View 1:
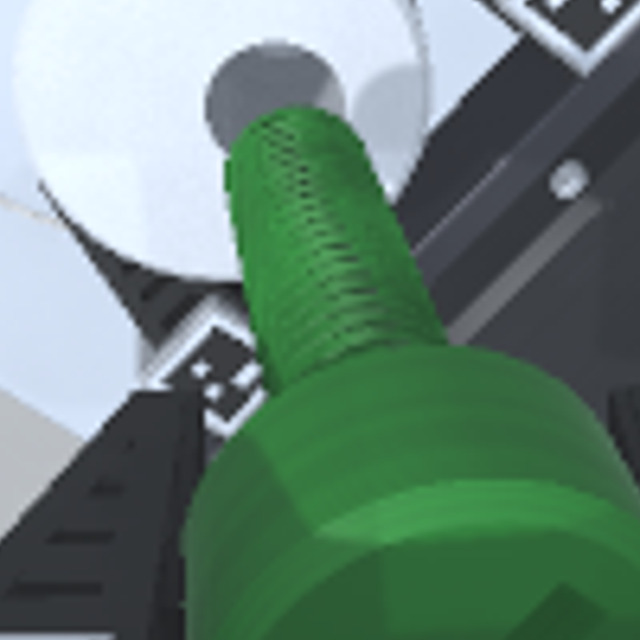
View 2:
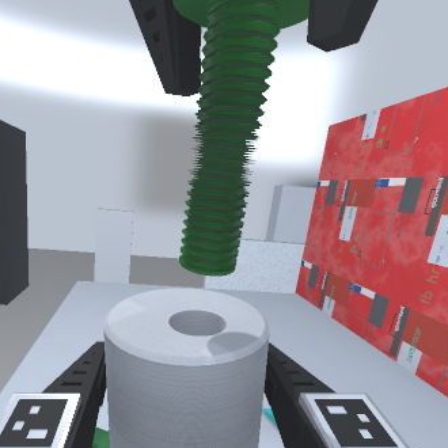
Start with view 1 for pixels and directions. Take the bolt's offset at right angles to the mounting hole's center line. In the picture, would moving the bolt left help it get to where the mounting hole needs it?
Yes

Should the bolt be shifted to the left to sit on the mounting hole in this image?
Yes

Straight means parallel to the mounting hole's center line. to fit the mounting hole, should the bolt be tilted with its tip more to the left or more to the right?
right
